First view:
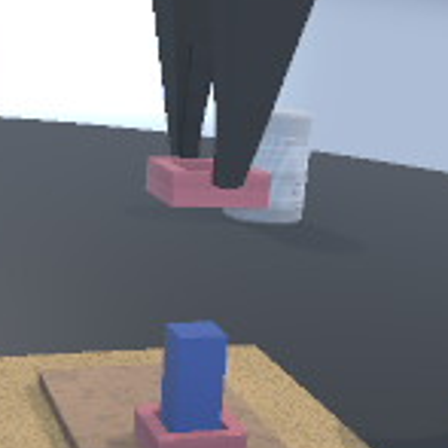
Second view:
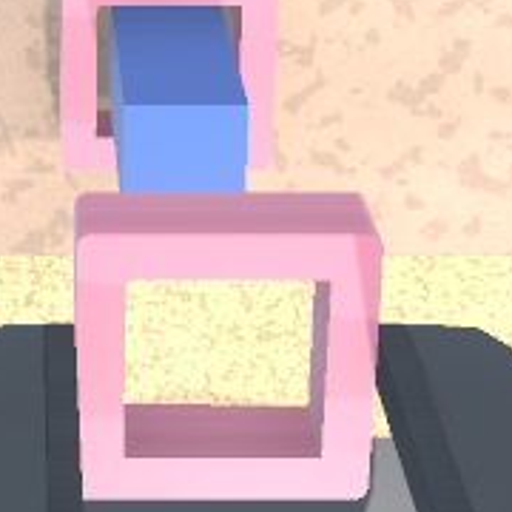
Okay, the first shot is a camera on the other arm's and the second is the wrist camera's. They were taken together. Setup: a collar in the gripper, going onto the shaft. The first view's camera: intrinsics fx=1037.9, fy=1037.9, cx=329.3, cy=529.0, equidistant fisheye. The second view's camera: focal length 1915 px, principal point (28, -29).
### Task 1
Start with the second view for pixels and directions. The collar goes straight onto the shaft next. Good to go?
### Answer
Yes. It's lined up and straight, so guide it straight on.
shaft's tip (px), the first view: (196, 329)
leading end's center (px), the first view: (205, 198)
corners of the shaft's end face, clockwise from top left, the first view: (165, 323), (212, 321), (228, 336), (179, 338)
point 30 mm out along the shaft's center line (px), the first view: (207, 198)
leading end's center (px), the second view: (216, 320)
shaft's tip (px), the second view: (184, 161)
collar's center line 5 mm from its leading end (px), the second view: (222, 353)
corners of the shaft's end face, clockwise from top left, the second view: (124, 104), (249, 104), (244, 218), (122, 218)
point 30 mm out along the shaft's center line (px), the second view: (215, 325)
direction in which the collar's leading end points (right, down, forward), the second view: [0.00, -0.32, 0.95]
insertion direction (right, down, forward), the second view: [0.00, -0.32, 0.95]
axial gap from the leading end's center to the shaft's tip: 30.1 mm
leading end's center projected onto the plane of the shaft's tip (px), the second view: (185, 157)
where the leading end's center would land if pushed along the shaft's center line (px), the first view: (194, 329)
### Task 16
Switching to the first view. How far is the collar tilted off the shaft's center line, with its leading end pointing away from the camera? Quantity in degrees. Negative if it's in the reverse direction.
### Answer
0
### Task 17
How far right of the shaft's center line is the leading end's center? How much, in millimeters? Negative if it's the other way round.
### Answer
-0.4
